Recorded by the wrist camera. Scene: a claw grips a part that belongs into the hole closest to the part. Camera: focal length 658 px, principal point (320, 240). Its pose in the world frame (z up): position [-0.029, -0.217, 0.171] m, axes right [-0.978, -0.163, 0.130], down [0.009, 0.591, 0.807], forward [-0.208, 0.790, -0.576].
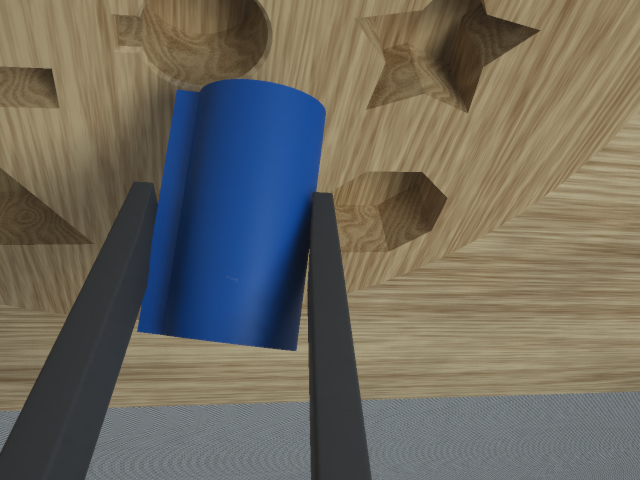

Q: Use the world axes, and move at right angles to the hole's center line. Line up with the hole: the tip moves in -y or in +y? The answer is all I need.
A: -y
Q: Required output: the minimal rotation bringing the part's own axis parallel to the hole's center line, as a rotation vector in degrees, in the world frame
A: [28, -10, 0]
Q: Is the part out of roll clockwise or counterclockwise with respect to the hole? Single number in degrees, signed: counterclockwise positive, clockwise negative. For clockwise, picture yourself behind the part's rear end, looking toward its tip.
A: 9
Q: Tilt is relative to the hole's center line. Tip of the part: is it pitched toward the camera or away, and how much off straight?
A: Toward, 27°
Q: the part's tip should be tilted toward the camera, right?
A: no
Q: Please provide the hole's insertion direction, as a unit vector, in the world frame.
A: [0.00, 0.00, -1.00]
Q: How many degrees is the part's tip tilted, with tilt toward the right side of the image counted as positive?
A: 12°
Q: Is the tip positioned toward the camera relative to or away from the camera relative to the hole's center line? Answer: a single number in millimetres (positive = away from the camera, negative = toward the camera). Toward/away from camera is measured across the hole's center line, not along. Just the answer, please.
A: 7.7
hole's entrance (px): (204, 38)
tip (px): (263, 105)
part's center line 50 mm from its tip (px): (232, 321)
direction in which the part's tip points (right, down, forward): [0.12, -0.98, 0.16]
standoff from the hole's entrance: 15.3 mm
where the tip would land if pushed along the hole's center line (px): (258, 62)
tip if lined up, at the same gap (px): (206, 82)
